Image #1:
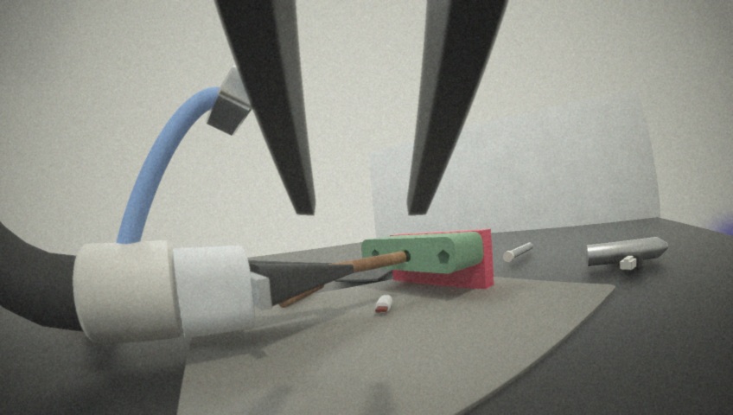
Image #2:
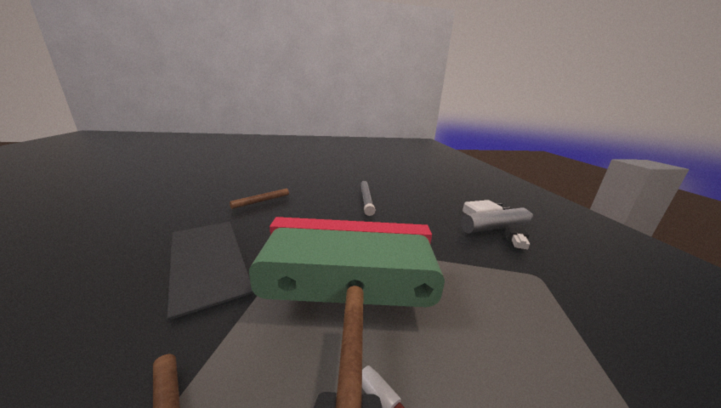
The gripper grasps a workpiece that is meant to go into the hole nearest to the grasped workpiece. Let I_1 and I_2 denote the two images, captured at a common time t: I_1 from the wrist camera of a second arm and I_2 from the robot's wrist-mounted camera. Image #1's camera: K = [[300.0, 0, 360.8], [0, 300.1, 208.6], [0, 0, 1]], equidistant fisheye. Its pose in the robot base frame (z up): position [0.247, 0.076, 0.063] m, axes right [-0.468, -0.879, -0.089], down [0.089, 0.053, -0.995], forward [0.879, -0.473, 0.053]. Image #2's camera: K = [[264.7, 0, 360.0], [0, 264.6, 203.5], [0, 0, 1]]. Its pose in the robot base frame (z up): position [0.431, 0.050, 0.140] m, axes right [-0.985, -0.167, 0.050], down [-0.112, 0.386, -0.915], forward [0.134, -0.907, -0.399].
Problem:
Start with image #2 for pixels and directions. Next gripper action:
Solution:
It's lined up and straight, so guide it straight in.

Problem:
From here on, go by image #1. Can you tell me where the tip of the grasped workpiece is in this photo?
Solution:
(402, 257)

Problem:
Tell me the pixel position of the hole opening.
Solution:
(405, 256)

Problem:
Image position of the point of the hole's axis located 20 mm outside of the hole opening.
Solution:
(388, 260)

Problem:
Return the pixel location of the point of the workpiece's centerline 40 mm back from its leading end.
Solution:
(363, 264)

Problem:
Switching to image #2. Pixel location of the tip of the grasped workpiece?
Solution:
(355, 292)

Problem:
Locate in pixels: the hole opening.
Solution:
(355, 287)

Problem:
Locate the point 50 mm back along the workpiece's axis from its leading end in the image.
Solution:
(350, 381)

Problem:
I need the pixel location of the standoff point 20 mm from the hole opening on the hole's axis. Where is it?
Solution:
(353, 314)

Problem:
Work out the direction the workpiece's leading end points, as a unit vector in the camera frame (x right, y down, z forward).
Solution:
[0.02, -0.40, 0.92]

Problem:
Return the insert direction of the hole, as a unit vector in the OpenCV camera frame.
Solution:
[0.02, -0.40, 0.92]

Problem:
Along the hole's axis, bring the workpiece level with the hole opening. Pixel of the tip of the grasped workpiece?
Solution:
(355, 287)

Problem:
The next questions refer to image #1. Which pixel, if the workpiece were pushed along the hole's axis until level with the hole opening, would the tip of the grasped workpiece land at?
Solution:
(405, 256)

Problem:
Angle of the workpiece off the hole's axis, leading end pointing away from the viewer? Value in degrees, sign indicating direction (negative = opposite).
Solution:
-0.2
